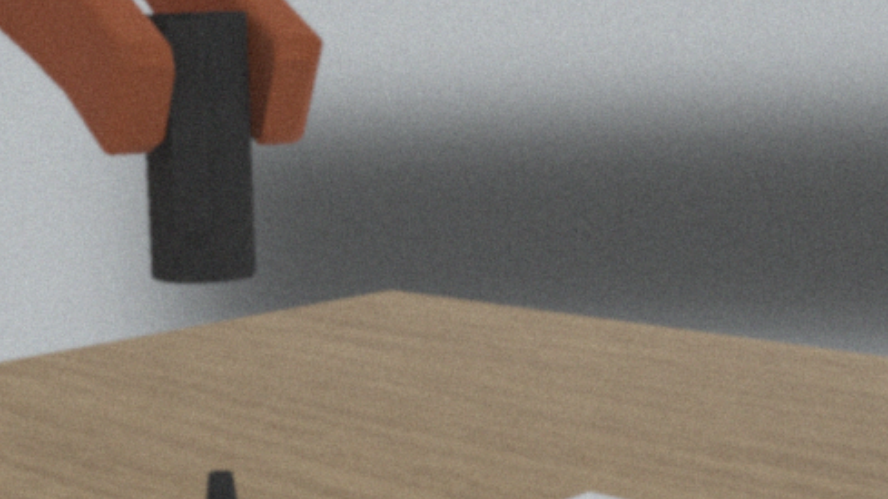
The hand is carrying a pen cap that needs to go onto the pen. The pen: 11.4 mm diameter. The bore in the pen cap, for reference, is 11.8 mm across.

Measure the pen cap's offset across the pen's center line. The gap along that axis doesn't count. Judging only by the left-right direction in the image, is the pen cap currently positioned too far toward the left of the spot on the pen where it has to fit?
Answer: Yes

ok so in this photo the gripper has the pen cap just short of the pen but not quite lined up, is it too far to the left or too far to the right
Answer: too far to the left

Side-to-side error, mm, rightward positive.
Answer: -1.1 mm

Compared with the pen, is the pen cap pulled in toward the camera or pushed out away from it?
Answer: Pushed out

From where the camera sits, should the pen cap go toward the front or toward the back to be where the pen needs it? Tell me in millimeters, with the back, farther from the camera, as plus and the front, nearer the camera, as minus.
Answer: -2.5 mm
